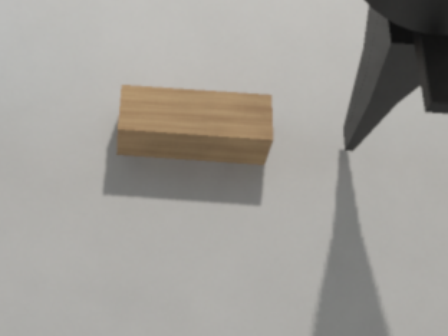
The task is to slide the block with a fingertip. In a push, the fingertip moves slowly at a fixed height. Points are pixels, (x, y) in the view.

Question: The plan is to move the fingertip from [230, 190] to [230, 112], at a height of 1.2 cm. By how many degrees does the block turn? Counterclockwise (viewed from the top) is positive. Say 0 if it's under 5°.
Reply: 39

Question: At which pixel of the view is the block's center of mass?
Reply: [193, 125]

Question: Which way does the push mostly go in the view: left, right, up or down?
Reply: up
